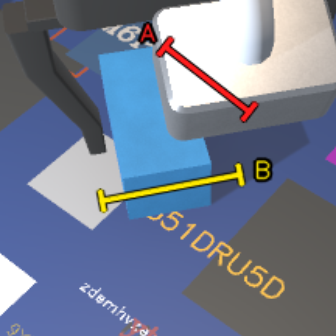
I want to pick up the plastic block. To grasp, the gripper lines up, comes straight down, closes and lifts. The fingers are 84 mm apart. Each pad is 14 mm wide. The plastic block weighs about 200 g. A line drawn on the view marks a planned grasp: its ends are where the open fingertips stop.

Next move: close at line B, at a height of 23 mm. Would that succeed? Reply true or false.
true
